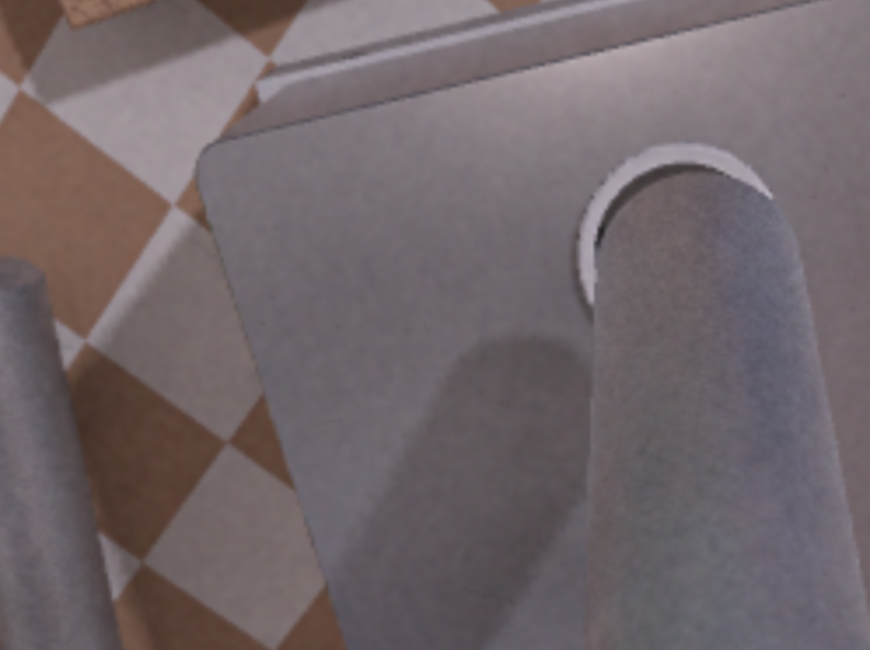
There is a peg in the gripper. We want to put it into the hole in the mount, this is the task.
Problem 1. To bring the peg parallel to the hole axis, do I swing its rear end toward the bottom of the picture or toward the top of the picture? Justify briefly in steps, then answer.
Tip at (697, 267)
50 mm back along its center line: (719, 540)
If it were straight, that would be at (739, 411)
The difference has a component of 133.3 px toward the bottom of the picture
At about 13.26 px/mm, that's 133.3 / 13.26 = 10.1 mm
Its rear end leans asin(10.1 / 50) = 12° that way, so its tip points toward the top of the picture
Answer: Up
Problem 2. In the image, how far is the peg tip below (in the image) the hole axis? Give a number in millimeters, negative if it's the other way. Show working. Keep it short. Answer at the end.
Tip at (697, 267), hole at (682, 256)
Gap along the axis ≈ 30.8 mm
Pushed straight in, it lands at (681, 210)
Its miss has a component of 45.7 px toward the top of the picture
Scale that way ≈ 9.2 px/mm
Offset = 45.7 / 9.2 = 5.0 mm
Answer: -5.0
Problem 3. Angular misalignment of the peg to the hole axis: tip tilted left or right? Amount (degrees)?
1° right
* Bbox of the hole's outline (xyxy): [594, 162, 770, 345]
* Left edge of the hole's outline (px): (593, 256)
